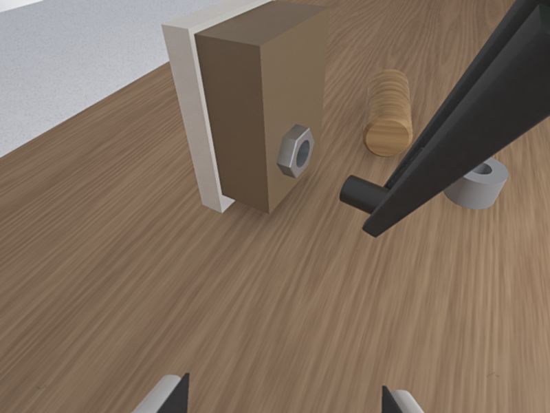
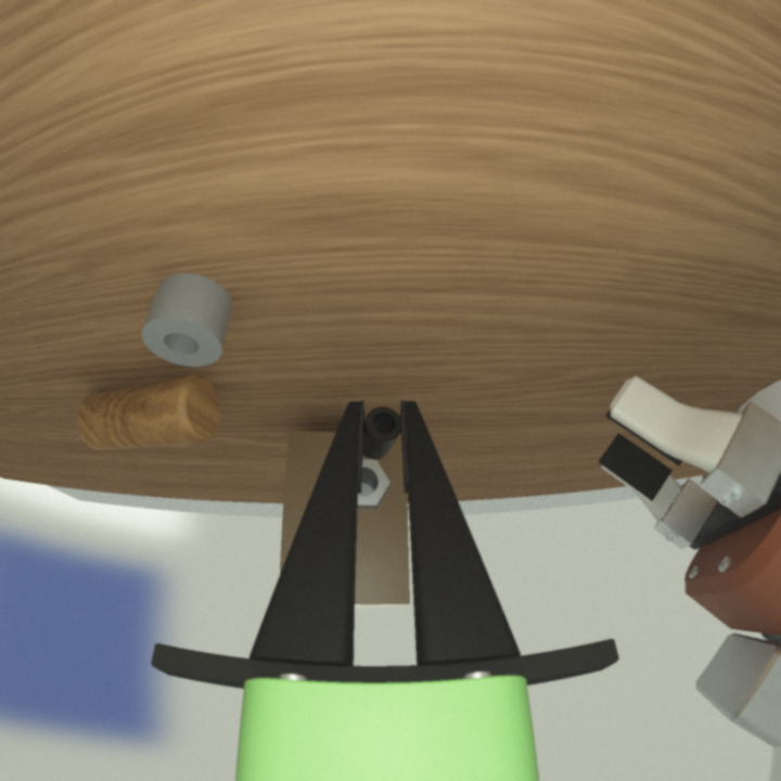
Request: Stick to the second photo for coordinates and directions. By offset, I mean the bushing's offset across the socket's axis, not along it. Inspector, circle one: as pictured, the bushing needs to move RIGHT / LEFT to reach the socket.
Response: Left
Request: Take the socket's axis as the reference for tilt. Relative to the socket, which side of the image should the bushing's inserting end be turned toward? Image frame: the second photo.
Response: Right
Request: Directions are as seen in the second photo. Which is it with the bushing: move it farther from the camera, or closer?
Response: Move it closer to the camera, 7.8 mm.
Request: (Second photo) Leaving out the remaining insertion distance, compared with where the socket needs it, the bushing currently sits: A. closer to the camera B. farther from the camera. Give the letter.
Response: B
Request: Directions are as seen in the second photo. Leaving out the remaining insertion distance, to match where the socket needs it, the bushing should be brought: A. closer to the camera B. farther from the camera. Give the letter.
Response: A
